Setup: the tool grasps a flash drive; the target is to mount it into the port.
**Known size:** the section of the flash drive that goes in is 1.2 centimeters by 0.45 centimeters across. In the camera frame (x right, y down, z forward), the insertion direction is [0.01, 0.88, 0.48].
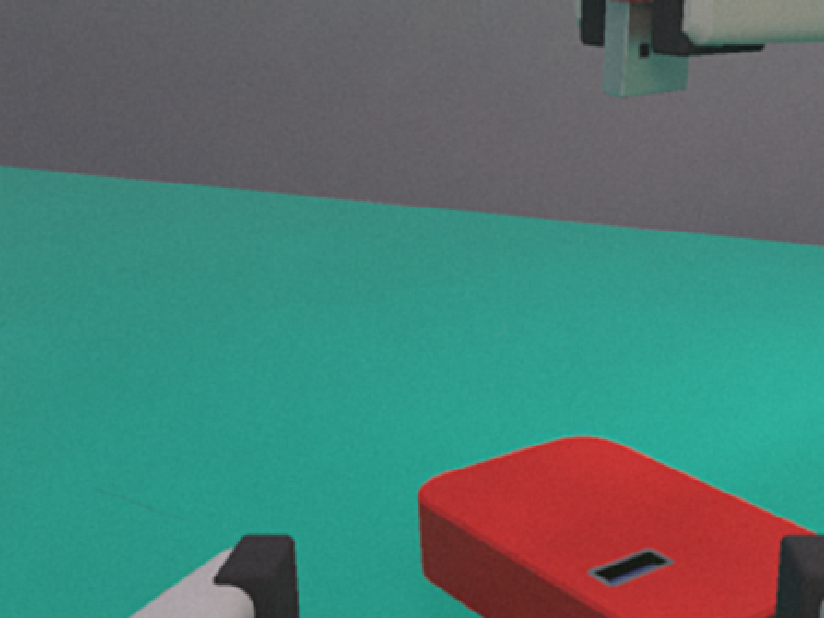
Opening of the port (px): [631, 567]
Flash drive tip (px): [644, 91]
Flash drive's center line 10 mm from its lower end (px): [650, 11]
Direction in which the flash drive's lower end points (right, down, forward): [-0.04, 0.85, 0.53]
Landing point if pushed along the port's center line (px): [630, 571]
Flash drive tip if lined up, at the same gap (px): [644, 89]
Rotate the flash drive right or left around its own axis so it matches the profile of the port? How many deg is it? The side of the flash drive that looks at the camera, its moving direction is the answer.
0.0°
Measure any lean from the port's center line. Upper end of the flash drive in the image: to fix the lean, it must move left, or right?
left
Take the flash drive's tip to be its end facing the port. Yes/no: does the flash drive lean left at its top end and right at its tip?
no
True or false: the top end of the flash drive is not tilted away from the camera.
True
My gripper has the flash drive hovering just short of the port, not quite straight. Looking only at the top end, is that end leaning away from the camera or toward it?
Toward the camera.
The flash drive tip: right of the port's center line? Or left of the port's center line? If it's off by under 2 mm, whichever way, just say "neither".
neither
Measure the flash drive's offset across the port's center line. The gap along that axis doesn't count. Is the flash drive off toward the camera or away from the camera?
toward the camera
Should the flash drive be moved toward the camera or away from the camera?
away from the camera
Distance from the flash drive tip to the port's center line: 2 mm
